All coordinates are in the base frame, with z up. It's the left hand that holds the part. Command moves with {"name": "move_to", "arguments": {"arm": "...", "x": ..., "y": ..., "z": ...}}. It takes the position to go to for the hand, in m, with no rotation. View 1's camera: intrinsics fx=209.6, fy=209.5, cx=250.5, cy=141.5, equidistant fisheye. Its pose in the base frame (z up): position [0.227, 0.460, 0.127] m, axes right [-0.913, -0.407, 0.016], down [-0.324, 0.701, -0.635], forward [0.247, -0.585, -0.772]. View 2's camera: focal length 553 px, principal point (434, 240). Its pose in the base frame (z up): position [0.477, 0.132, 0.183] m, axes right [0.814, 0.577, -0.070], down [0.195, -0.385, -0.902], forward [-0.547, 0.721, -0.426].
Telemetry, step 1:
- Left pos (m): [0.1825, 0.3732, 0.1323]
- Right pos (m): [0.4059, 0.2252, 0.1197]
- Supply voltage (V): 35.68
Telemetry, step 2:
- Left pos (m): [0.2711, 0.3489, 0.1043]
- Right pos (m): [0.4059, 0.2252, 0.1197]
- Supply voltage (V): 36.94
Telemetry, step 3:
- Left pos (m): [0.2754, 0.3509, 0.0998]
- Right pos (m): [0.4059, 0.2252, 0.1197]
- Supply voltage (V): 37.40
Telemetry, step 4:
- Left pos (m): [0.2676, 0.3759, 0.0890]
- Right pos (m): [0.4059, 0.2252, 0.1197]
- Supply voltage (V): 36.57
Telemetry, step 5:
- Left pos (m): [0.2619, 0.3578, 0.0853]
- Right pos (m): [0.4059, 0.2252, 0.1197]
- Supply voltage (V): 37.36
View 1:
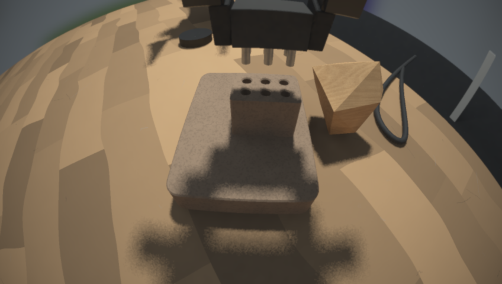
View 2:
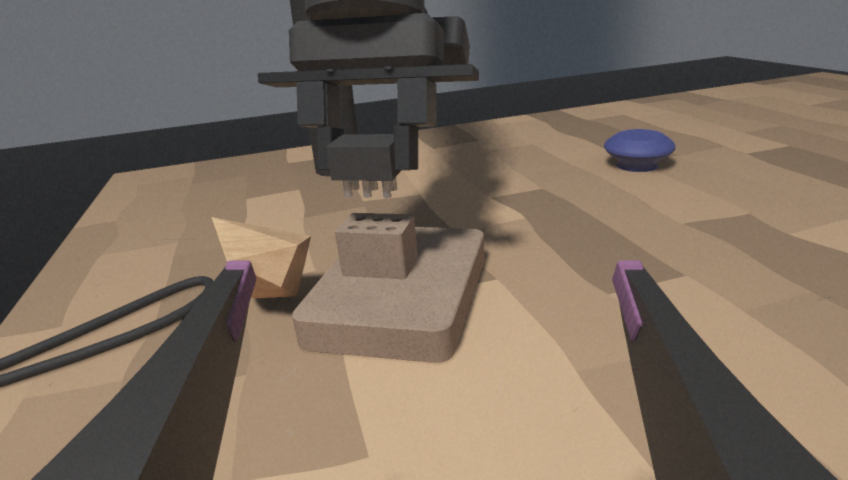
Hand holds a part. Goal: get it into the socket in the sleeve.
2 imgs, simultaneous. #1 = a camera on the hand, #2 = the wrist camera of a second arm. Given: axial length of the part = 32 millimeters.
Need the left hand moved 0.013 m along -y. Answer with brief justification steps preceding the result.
Now at [0.2619, 0.3578, 0.0853]
Move by [0.0000, -0.0130, 0.0000]
x: 0.2619 + 0.0000 = 0.2619
y: 0.3578 - 0.0130 = 0.3448
z: 0.0853 + 0.0000 = 0.0853
So: {"name": "move_to", "arguments": {"arm": "left", "x": 0.2619, "y": 0.3448, "z": 0.0853}}
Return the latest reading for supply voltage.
37.36 V
